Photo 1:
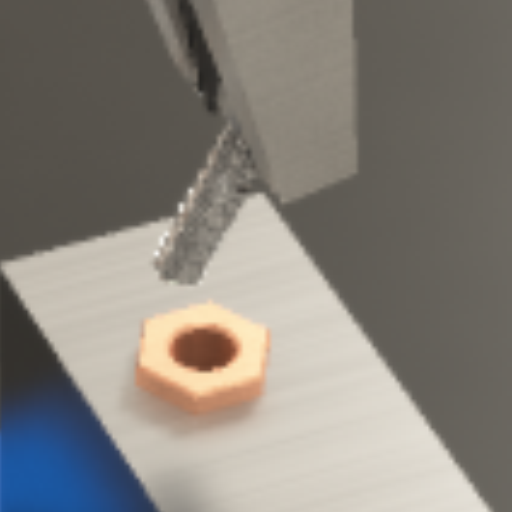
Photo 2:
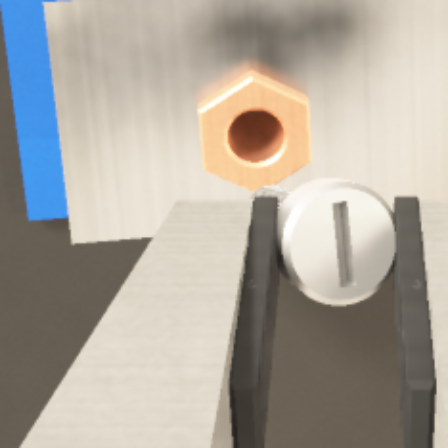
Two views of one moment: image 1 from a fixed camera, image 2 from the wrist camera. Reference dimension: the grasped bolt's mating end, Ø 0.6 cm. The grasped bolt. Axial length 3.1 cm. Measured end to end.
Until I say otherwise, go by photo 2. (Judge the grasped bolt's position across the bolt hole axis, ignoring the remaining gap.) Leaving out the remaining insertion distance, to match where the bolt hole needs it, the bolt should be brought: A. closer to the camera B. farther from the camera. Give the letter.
A
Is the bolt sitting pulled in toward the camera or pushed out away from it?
Pushed out away from the camera, 4.1 mm.
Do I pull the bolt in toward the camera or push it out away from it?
Pull it in toward the camera, 4.1 mm.
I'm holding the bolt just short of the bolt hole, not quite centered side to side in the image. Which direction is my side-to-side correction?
Leftward.
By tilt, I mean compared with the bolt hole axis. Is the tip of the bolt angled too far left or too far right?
Too far left
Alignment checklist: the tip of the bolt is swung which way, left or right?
left
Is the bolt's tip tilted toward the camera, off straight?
No.
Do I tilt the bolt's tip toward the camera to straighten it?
Yes.
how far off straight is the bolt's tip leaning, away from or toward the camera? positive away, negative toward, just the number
+18°
